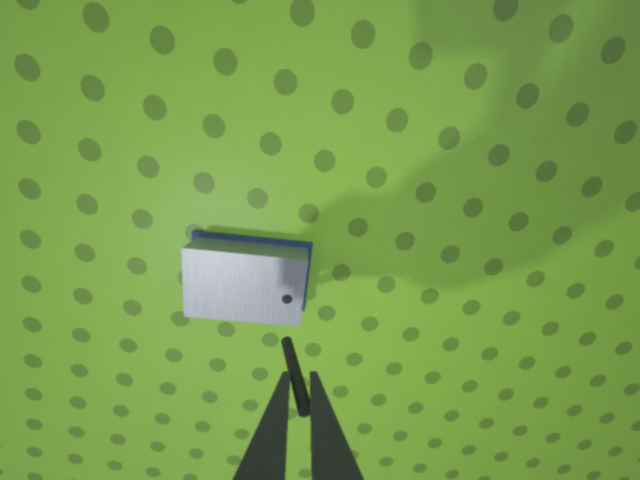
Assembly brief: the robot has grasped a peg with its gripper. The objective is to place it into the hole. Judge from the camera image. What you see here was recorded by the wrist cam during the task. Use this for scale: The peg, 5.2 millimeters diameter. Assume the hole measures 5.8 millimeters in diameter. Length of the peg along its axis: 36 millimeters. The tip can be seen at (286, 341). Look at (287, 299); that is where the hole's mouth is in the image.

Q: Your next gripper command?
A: Tilt the peg's back end 13.6 deg to the left, pivoting on its tip. Move the peg 1.8 mm to the left and 9.4 mm toward the viewer. Then guide it straight in.
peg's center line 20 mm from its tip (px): (295, 374)
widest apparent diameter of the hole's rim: 11 px
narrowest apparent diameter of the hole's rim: 10 px
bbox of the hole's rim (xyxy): [281, 294, 292, 304]
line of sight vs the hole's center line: 30.8 deg
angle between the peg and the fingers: 13.7 deg
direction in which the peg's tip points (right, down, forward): [-0.26, -0.28, 0.92]
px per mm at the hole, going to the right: 1.9
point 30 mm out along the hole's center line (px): (282, 337)
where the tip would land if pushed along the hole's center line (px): (288, 314)
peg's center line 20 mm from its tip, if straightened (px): (283, 376)
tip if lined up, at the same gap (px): (284, 323)
